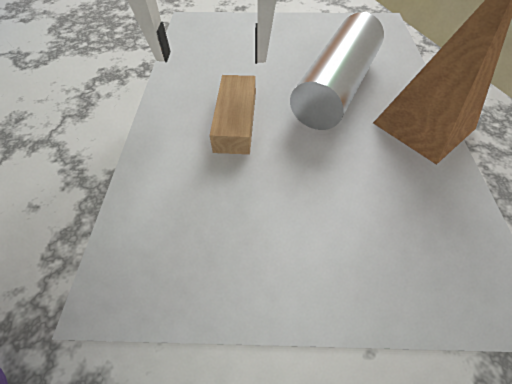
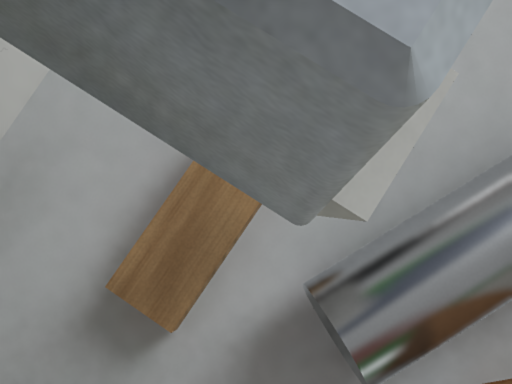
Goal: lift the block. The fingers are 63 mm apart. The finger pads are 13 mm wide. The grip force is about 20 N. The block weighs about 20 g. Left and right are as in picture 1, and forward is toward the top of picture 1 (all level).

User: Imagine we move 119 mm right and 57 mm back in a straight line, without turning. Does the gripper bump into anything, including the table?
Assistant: Yes
